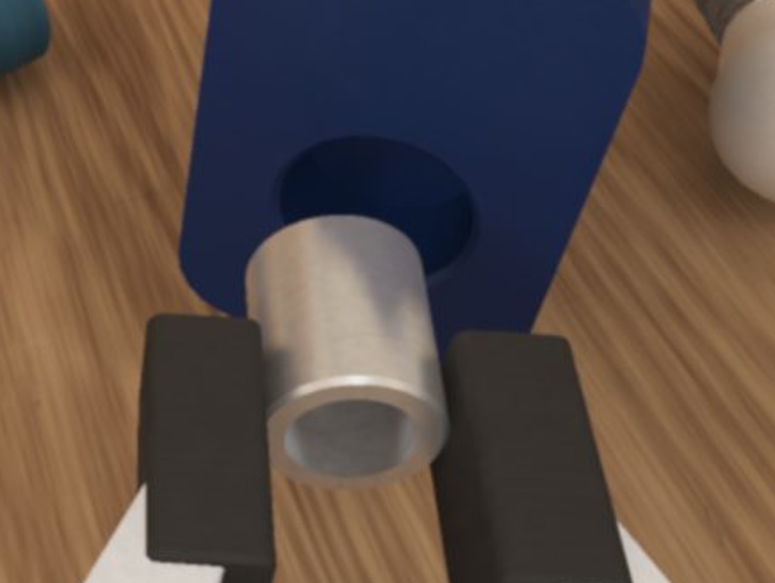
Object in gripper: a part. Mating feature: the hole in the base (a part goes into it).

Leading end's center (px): (332, 276)
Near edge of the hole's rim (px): (394, 146)
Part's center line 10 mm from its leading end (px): (342, 362)
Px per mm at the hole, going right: 10.7
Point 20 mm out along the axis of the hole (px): (328, 366)
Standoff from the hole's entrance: 12.3 mm
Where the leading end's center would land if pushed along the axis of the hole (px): (359, 188)
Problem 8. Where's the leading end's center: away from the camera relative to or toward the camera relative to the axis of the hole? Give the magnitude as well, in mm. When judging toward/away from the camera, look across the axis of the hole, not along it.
Toward, 3.2 mm
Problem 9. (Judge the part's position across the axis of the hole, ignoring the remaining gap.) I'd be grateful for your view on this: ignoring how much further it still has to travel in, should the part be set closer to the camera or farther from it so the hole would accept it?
farther
